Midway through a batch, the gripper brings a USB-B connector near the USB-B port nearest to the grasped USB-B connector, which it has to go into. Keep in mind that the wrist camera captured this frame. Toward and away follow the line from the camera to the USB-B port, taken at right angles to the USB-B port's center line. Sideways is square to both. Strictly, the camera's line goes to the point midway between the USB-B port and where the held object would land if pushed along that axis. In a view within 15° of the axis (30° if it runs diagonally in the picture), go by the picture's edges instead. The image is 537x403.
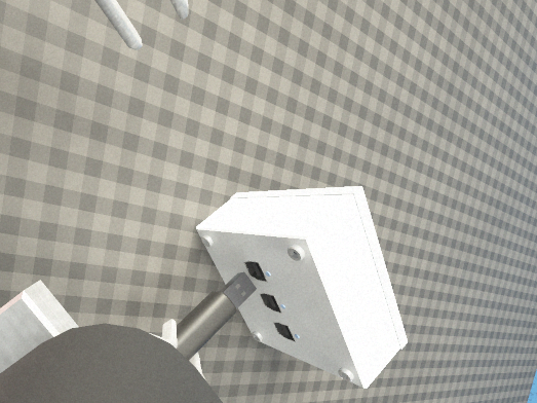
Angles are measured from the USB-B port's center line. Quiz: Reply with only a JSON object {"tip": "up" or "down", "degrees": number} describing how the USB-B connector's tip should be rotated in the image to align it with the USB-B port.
{"tip": "down", "degrees": 2}
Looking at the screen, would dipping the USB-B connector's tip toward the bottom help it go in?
Yes
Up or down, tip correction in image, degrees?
Down 2°
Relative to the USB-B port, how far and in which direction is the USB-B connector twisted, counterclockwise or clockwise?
It's twisted 16° counterclockwise.
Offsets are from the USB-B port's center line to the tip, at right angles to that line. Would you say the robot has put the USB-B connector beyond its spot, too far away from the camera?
Yes
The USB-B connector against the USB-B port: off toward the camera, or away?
away
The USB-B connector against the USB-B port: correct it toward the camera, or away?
toward the camera
